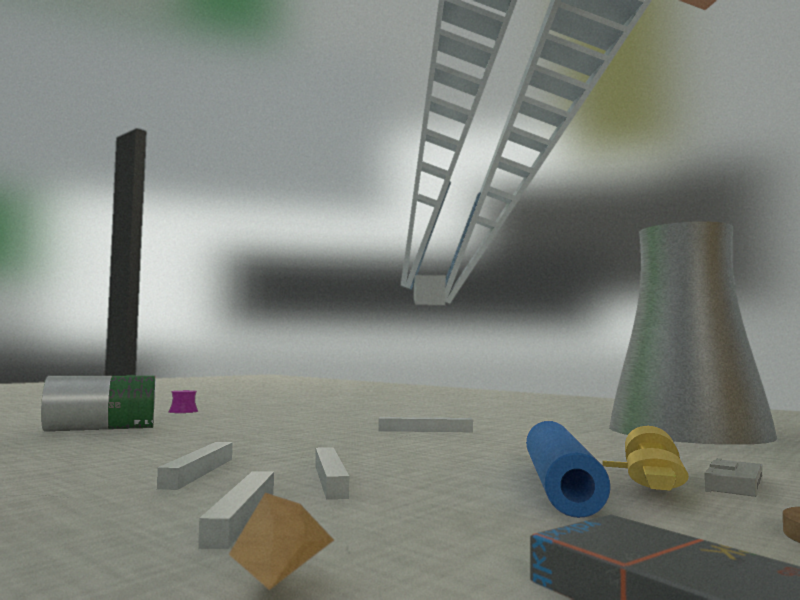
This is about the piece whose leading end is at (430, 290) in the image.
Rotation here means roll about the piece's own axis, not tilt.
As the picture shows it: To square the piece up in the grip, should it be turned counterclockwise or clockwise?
clockwise
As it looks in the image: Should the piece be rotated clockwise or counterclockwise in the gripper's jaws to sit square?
clockwise
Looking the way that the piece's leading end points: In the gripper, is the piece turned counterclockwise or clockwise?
clockwise
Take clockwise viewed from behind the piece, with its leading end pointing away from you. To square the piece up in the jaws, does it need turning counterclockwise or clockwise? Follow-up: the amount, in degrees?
counterclockwise, 20 deg
